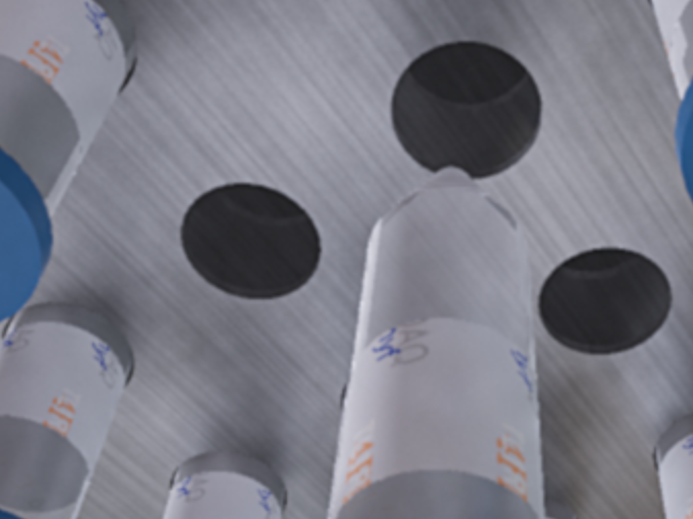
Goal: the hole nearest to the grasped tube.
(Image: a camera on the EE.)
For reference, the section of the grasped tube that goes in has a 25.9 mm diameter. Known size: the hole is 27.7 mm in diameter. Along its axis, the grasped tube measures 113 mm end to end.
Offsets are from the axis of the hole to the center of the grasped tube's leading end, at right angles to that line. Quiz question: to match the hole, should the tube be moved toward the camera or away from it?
Toward it

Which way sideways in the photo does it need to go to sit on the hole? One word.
right

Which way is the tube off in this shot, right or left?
It's off to the left.
